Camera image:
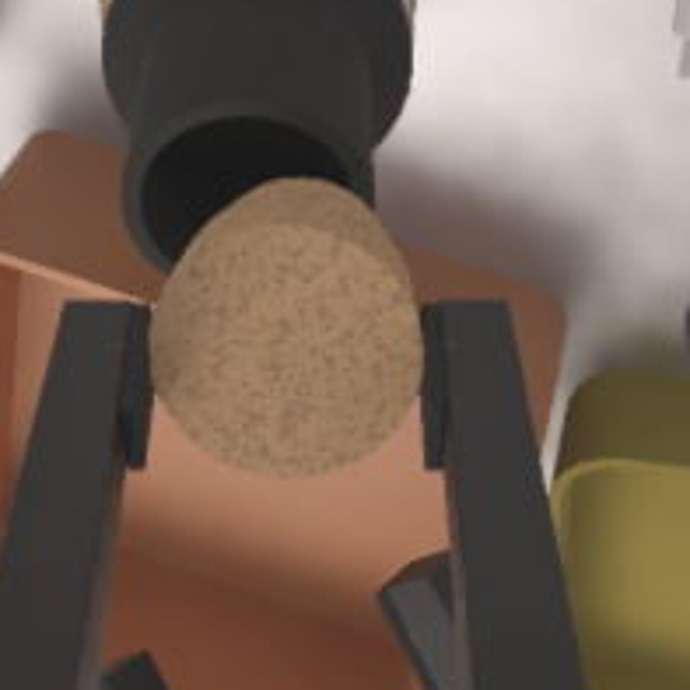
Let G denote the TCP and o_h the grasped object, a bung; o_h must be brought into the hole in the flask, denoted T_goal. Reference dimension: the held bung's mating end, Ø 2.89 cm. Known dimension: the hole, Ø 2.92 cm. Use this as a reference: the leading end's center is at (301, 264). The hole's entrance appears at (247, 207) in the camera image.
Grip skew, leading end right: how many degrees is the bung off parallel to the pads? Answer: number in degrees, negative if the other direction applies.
3
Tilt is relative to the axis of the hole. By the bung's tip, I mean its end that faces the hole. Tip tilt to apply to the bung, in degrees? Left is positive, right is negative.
+4°
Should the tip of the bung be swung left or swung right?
It should be swung left.
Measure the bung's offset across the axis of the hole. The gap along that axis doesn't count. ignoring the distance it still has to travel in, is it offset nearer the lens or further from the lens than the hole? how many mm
further from the lens, 1.0 mm
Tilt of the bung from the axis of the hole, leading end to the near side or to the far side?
Far side
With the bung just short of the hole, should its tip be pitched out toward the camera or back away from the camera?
Out toward the camera
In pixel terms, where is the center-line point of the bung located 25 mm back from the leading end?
(287, 340)
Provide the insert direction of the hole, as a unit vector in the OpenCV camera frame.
[0.00, -0.66, 0.75]
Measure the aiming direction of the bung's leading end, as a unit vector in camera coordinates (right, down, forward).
[0.04, -0.38, 0.92]
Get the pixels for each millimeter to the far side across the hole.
6.0
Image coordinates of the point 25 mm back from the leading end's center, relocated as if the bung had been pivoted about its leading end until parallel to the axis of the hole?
(298, 399)
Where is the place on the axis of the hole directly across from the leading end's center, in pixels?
(244, 255)
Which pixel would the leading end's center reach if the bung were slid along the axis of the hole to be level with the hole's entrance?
(302, 216)
